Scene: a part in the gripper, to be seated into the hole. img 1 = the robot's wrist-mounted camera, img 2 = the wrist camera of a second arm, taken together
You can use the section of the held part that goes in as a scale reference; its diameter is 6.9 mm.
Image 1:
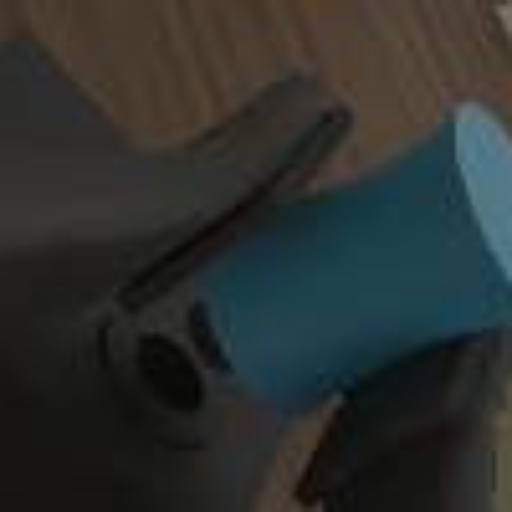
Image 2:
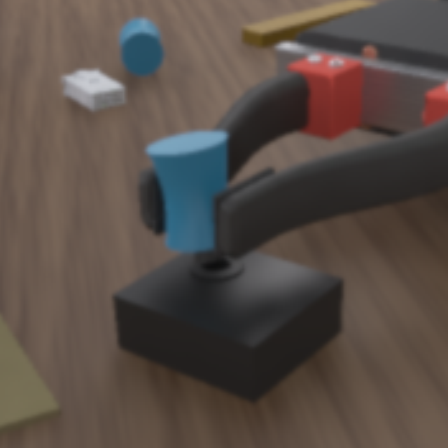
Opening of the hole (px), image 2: x=216, y=264
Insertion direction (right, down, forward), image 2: [0.05, 0.83, 0.56]
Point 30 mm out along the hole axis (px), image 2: x=211, y=153
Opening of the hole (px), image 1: x=171, y=372

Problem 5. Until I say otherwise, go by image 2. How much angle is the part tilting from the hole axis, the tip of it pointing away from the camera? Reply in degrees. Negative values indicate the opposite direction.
-7.4

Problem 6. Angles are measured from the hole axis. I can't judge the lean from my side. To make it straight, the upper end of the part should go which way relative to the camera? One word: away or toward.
toward
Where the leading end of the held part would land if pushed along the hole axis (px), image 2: x=208, y=269
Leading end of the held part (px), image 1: x=210, y=337
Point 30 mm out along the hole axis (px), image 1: x=445, y=188
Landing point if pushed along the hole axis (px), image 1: x=182, y=356

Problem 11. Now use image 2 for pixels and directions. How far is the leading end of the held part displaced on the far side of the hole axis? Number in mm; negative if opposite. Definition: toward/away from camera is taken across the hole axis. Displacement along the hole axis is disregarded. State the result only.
-2.3

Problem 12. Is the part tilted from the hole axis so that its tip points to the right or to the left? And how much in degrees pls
Right, 7.4°

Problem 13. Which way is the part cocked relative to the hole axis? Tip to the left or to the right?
Right

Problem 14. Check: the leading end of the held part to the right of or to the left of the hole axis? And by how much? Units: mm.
Left, 2.0 mm
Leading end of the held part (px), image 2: x=208, y=257
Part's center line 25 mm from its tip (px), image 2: x=190, y=161
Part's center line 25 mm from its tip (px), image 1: x=463, y=230

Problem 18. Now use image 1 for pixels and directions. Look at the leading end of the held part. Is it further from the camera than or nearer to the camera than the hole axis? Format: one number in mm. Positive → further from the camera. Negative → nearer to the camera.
3.0

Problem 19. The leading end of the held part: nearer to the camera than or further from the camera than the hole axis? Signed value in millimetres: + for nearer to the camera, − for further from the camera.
-3.0
